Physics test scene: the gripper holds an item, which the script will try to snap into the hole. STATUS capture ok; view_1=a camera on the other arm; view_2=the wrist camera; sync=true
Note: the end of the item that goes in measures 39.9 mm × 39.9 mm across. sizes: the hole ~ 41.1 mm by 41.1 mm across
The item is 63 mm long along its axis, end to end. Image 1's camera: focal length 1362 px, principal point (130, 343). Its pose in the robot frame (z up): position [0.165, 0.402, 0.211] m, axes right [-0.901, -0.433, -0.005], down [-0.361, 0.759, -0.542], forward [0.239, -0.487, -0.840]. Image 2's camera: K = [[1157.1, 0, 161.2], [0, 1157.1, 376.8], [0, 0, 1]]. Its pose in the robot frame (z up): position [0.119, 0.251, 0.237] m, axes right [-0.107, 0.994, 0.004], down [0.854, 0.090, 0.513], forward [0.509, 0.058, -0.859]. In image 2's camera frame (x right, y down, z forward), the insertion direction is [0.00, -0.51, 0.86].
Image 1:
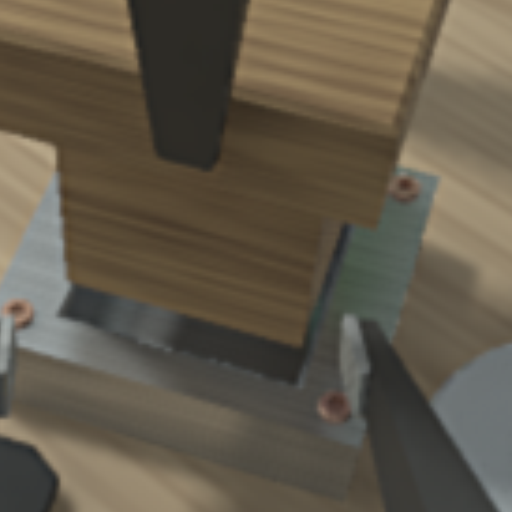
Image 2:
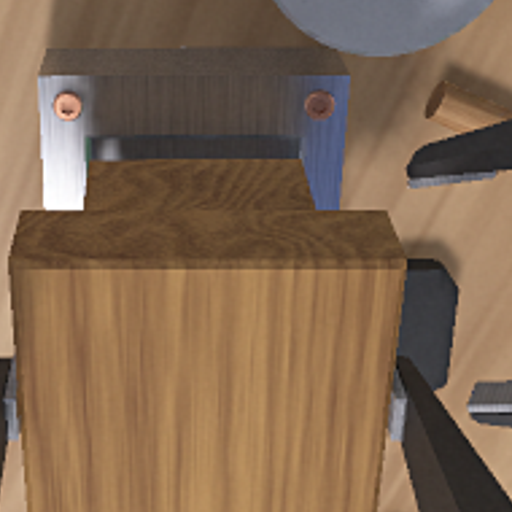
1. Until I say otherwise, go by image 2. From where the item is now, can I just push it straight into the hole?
Yes. It's lined up and straight, so slide it straight in.
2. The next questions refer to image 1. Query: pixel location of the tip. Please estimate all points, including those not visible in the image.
(218, 225)
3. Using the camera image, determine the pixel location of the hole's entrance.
(215, 253)
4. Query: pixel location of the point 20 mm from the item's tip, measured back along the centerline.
(223, 147)
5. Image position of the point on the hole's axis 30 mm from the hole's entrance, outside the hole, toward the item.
(224, 138)
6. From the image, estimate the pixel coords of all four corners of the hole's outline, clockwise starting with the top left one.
(143, 140), (359, 197), (297, 382), (63, 313)
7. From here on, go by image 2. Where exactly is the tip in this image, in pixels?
(194, 253)
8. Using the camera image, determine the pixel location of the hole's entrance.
(194, 237)
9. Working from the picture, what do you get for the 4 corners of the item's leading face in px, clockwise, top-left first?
(96, 163), (294, 163), (283, 336), (101, 336)
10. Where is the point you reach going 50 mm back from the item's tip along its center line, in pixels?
(201, 385)
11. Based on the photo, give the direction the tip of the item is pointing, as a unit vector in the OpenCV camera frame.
[0.00, -0.52, 0.86]
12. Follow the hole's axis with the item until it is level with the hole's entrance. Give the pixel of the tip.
(192, 237)
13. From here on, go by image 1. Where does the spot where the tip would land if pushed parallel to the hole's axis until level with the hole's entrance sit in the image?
(215, 252)
